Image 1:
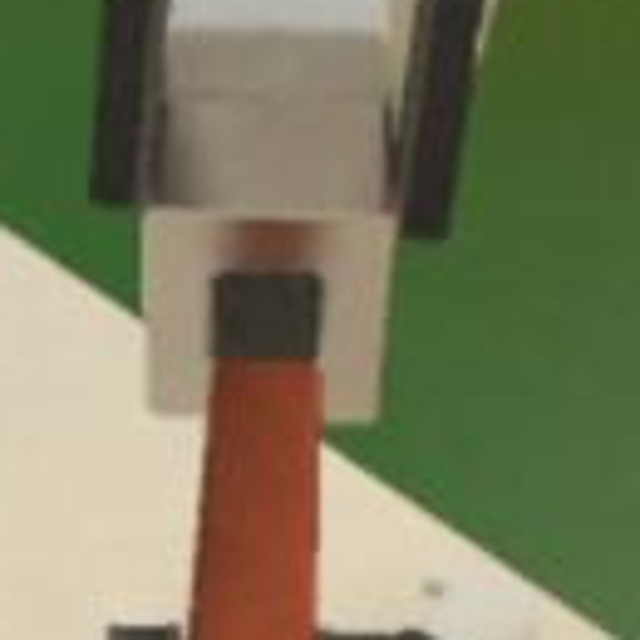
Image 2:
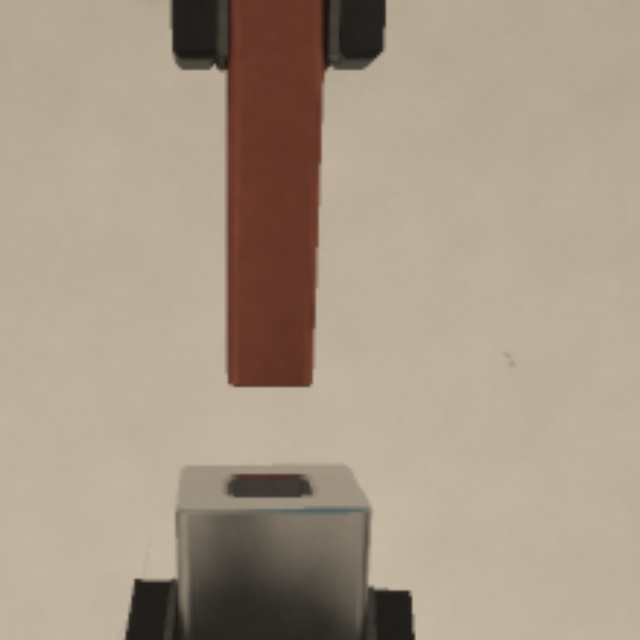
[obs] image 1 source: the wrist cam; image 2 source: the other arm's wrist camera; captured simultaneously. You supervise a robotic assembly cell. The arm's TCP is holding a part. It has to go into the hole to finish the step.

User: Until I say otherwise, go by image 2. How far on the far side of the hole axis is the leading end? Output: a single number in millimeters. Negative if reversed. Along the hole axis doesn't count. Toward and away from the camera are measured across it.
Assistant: -0.2
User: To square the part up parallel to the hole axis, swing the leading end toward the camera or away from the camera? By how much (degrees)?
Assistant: 0°
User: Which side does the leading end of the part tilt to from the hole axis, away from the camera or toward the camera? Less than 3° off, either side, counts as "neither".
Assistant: neither
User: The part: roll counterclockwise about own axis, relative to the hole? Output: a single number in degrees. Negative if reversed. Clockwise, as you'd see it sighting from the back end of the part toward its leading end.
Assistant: 0
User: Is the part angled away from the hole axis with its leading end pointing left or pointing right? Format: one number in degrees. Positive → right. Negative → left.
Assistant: -1
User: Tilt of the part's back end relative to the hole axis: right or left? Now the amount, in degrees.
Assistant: Right, 1°
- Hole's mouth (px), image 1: [265, 324]
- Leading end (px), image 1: [264, 405]
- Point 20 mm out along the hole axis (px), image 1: [259, 475]
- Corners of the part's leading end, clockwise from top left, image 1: [210, 357], [323, 361], [316, 452], [209, 447]
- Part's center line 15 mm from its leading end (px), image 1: [257, 528]
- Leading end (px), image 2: [268, 380]
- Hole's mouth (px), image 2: [269, 485]
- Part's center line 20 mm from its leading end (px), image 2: [272, 171]
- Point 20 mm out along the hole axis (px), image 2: [271, 295]
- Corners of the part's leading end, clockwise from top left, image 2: [227, 374], [306, 374], [313, 387], [228, 386]
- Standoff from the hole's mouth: 11.4 mm
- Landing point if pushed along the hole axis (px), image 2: [268, 485]
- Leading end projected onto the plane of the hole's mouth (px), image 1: [268, 322]
